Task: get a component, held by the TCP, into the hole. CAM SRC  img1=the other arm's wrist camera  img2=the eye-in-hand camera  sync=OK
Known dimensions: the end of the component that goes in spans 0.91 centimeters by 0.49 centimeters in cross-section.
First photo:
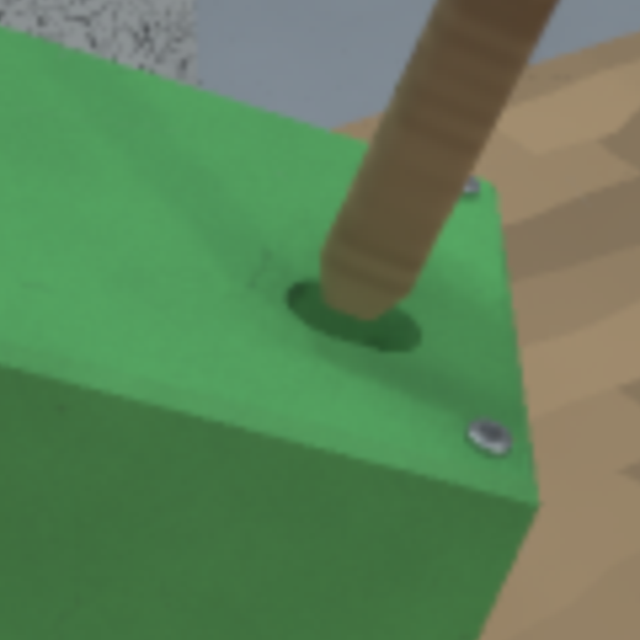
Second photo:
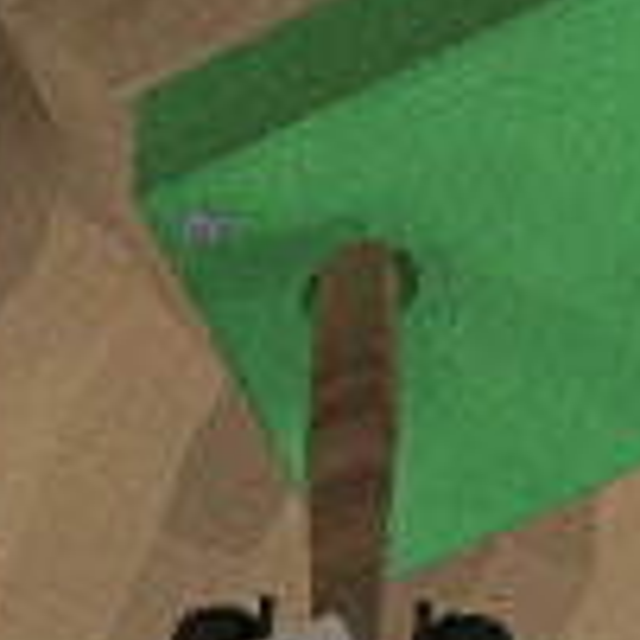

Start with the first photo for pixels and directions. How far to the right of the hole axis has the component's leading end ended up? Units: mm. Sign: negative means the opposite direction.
-0.8
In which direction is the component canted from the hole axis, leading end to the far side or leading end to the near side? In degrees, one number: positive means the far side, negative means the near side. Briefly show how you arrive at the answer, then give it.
If it were straight, the component would be seen about 60° from end-on
It's seen about 58° from end-on
Its back end leans 60 - 58 = 2° to the near side, so its leading end points to the far side
=> 2
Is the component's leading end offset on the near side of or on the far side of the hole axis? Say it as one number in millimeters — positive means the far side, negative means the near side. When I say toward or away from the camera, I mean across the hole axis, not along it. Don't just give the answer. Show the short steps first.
The first photo: leading end at [349, 305], hole at [354, 316]
The second photo: leading end at [356, 253], hole at [360, 291]
Let g be the gap along the axis, d the offset away from the first photo's camera, and s the offset to the right in the first photo
s ≈ -0.8 mm
In the first photo it looks 0.8 mm out along the axis: 0.86 g + 0.5 d = 0.8
In the second photo it looks -4.1 mm out along the axis: 0.42 g + 0.91 d + 0.04 s = -4.1
Solving: g = 4.8 mm, d = -6.7 mm
=> -6.7
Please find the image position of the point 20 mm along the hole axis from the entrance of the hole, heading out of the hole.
[419, 134]
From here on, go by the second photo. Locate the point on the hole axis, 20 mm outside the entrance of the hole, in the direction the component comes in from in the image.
[377, 369]
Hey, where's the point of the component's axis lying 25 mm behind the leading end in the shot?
[354, 351]
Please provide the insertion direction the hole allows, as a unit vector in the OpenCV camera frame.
[-0.07, -0.44, 0.89]
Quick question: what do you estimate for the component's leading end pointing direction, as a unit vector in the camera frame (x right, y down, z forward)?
[0.03, -0.44, 0.90]
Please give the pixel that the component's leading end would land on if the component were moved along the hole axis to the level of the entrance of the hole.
[352, 235]
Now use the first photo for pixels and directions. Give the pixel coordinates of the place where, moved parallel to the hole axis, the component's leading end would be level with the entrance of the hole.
[334, 348]
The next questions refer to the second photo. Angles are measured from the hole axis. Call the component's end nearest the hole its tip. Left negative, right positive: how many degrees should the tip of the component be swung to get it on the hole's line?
-5°
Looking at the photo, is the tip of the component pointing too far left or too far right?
It's pointing too far right.
